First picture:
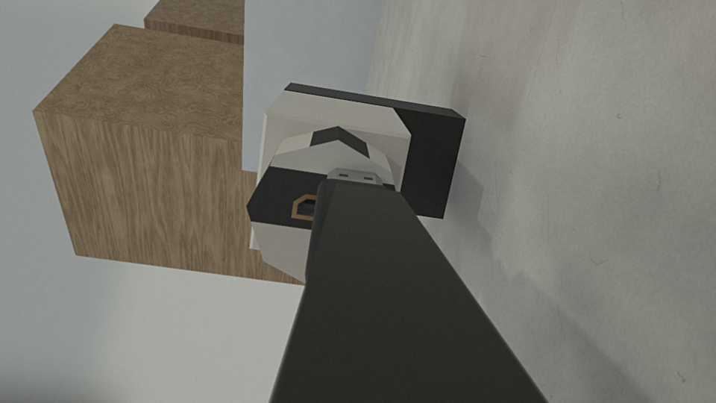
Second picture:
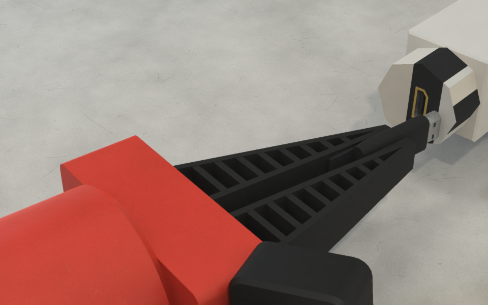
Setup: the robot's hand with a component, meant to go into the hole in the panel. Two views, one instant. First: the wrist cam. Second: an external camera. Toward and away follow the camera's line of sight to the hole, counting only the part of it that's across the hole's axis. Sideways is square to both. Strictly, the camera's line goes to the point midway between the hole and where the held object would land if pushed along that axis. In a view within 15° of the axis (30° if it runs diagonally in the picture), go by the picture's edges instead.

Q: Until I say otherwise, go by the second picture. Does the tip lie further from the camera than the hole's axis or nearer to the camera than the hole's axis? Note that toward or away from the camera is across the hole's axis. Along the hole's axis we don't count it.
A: Nearer
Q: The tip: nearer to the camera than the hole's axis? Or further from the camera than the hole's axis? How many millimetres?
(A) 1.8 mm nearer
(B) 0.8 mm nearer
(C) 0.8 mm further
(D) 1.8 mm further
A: B
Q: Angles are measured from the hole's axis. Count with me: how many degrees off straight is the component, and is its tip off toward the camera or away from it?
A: 5.8 degrees, toward the camera.
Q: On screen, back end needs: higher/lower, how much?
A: Lower, 8.2°
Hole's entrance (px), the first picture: [324, 209]
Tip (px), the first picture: [354, 177]
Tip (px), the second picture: [436, 125]
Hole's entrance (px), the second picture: [420, 104]
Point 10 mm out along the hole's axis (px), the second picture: [407, 113]
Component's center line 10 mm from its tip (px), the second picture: [420, 132]
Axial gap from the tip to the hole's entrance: 0.6 mm
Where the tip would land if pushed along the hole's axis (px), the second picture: [437, 125]
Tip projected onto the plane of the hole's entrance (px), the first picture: [354, 177]
